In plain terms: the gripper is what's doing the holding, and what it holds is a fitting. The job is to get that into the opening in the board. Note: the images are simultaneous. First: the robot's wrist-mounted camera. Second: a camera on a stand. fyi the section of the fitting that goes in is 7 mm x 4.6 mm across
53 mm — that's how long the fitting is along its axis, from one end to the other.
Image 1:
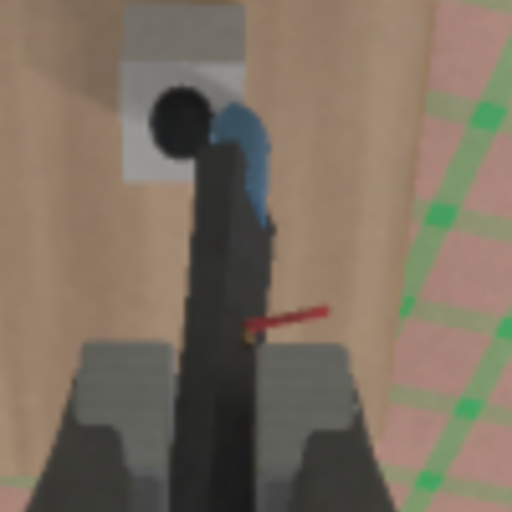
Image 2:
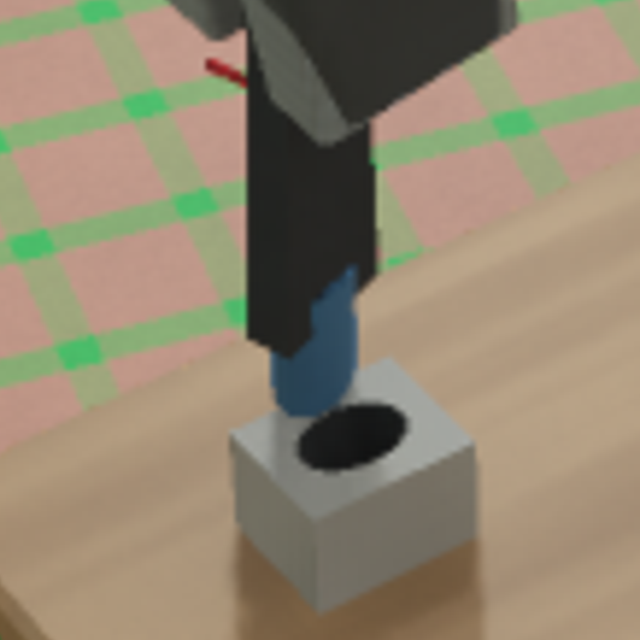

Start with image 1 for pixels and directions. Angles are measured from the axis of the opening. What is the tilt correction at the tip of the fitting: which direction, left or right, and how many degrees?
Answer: Left, 3°
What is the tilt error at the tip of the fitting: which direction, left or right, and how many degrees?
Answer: Right, 3°
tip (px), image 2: (314, 389)
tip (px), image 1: (241, 131)
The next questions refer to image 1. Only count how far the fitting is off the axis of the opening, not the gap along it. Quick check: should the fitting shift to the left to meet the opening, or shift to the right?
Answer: It should shift to the left.
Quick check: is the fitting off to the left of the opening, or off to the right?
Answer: It's off to the right.
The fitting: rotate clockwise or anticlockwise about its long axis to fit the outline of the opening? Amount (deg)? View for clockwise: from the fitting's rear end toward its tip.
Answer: 20 degrees clockwise
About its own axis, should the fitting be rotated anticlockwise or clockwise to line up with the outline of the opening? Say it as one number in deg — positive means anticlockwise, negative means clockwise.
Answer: -20
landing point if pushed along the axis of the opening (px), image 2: (314, 392)
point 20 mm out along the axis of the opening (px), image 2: (338, 202)
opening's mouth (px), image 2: (352, 436)
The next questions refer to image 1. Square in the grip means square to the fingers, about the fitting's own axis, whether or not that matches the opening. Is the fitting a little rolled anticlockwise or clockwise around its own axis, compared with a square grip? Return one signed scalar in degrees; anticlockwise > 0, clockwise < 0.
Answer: 20
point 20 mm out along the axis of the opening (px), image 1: (175, 285)
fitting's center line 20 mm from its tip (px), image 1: (228, 294)
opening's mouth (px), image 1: (182, 124)
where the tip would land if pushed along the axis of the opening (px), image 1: (241, 129)
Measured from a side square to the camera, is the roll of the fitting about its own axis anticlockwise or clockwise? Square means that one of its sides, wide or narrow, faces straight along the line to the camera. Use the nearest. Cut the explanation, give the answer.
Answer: anticlockwise
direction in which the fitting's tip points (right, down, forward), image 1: [0.05, -0.71, 0.70]
